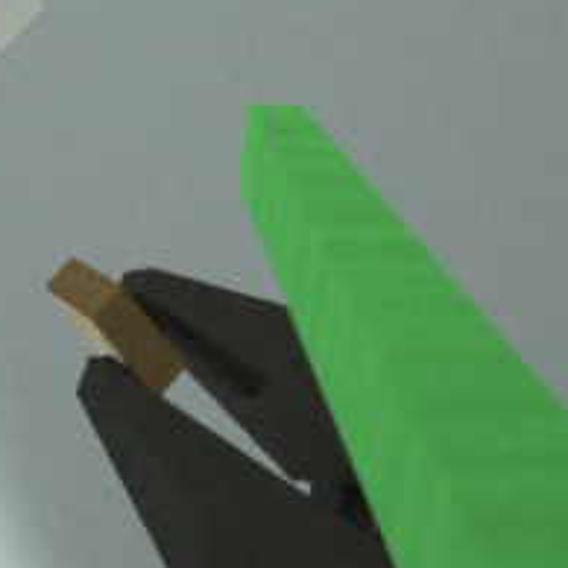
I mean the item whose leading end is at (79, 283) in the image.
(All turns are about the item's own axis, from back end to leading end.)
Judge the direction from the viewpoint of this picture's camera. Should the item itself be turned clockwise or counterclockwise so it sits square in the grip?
Counterclockwise
